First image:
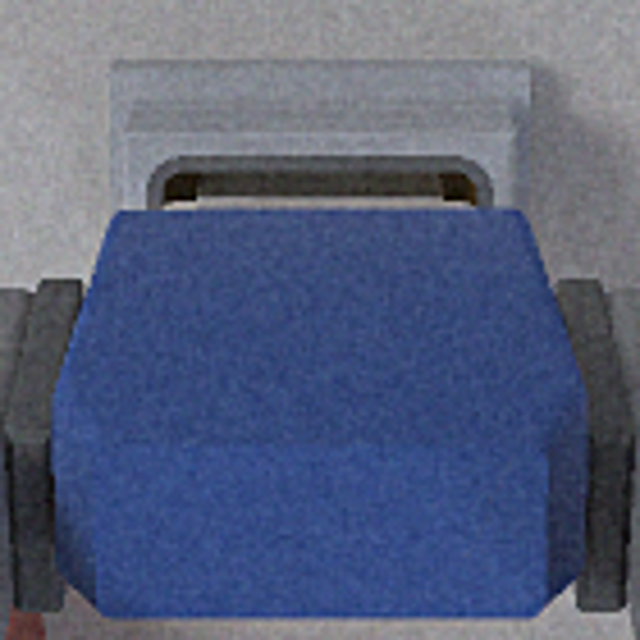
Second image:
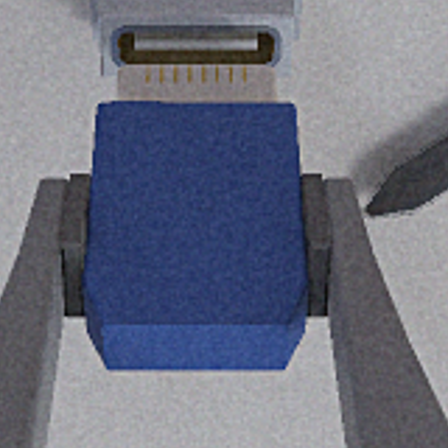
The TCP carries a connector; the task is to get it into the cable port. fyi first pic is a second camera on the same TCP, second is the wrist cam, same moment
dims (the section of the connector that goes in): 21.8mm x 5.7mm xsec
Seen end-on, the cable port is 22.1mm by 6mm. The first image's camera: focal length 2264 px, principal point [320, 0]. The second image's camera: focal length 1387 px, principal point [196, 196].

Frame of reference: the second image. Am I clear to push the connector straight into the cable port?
Yes. It's lined up and straight, so guide it straight in.
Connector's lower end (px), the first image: [319, 241]
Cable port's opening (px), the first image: [319, 212]
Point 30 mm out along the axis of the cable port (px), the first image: [319, 356]
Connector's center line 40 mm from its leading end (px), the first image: [320, 472]
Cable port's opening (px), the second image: [196, 48]
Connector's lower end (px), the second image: [196, 79]
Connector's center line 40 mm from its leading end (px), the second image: [195, 299]
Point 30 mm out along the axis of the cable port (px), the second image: [196, 197]
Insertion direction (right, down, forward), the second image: [0.00, -0.71, 0.71]
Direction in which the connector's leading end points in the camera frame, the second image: [0.00, -0.71, 0.71]
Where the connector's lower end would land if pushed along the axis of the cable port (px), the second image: [196, 47]
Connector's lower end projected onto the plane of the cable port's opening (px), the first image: [319, 213]
